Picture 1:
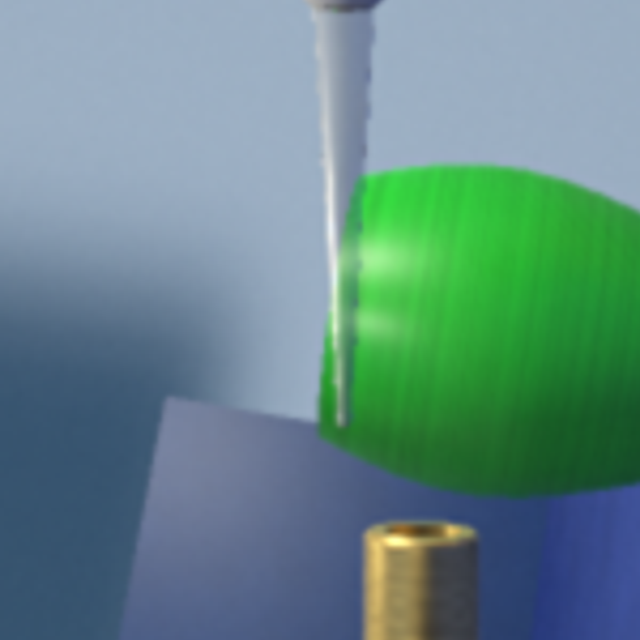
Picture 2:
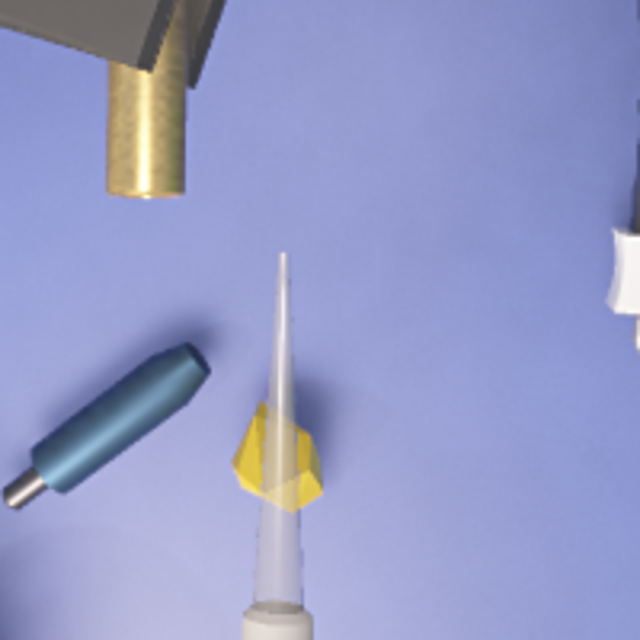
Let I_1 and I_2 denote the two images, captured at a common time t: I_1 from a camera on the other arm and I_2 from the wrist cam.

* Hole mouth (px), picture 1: x=422, y=530
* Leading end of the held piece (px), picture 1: x=344, y=425
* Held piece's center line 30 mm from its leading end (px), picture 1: x=344, y=111
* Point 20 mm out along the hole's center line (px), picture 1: x=422, y=294
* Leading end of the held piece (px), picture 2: x=284, y=253
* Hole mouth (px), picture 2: x=145, y=196
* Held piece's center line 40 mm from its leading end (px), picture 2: x=278, y=608
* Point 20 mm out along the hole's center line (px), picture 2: x=143, y=362
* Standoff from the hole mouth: 6.7 mm
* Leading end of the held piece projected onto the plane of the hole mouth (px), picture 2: x=285, y=192
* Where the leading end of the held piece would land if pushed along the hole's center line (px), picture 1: x=344, y=496
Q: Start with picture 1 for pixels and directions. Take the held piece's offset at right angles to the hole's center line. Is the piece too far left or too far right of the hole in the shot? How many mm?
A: Left, 6.9 mm
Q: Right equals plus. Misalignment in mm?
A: -6.9 mm
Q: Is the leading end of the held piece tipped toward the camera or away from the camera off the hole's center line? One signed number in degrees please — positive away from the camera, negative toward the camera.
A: 0
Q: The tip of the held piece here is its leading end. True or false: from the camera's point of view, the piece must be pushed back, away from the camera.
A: False
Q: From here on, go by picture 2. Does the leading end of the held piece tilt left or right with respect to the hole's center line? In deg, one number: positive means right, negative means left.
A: 0
